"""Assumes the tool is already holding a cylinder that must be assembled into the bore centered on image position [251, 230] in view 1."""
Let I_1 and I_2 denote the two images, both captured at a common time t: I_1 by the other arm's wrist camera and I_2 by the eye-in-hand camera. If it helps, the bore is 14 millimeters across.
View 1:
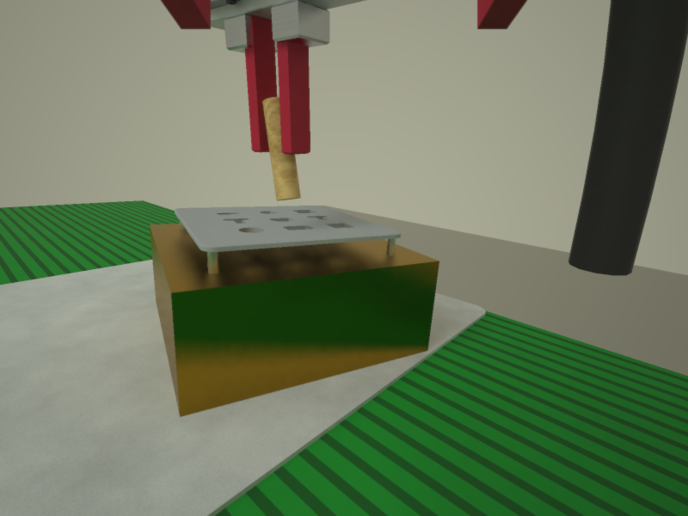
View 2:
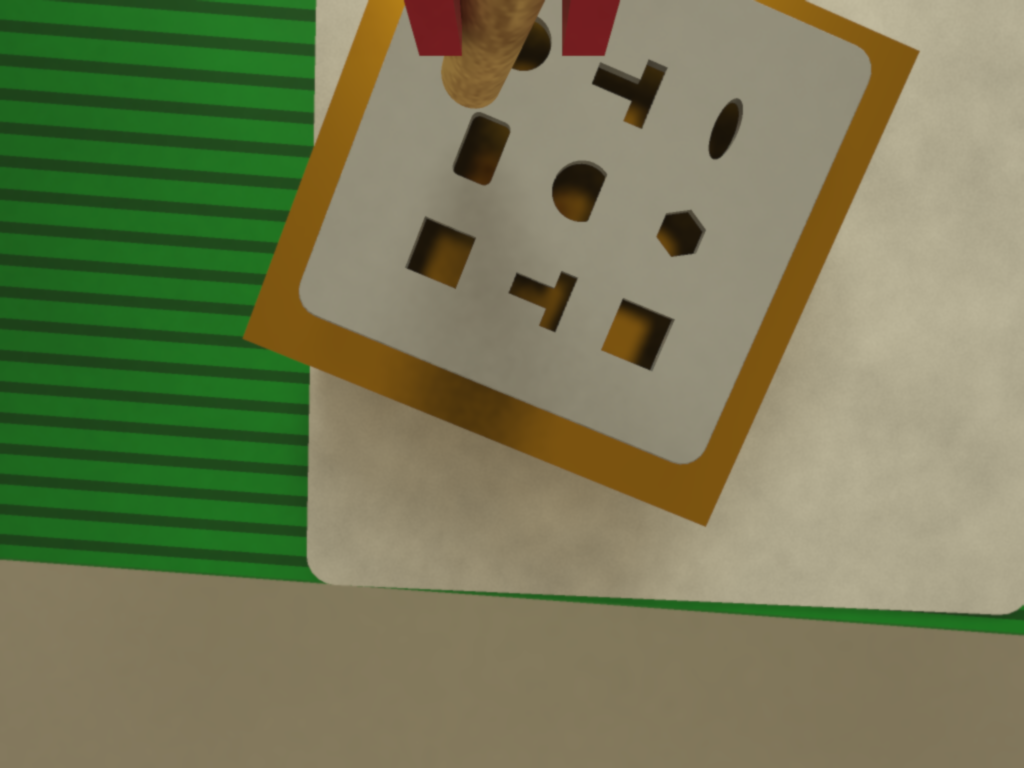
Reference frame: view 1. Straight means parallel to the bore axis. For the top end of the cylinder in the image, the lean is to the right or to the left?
left
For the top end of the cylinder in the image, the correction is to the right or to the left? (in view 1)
right
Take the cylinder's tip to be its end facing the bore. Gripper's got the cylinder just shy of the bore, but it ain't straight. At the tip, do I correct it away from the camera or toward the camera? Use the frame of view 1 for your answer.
Away
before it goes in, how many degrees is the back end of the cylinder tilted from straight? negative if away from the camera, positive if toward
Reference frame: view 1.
-11°
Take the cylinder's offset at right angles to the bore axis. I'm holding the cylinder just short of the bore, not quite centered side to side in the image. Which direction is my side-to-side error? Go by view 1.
Rightward.
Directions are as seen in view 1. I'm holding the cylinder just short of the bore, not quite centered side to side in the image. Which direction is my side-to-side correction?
Leftward.
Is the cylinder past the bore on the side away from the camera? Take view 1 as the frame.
Yes
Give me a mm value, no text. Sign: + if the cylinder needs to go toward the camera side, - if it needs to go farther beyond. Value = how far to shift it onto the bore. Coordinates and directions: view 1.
2
